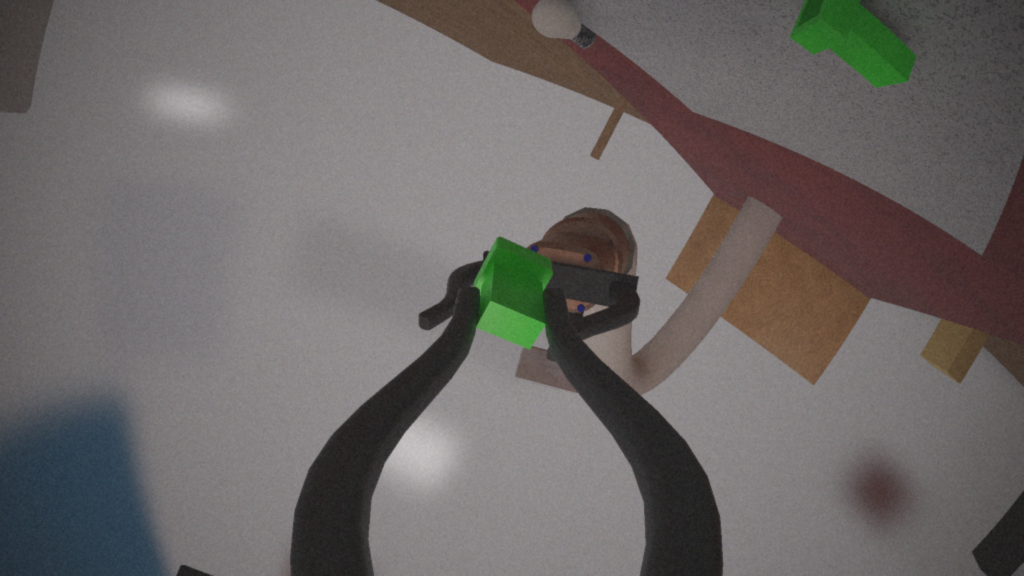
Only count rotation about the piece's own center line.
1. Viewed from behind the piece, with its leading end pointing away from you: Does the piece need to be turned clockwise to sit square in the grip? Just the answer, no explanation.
no
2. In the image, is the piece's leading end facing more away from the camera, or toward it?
away
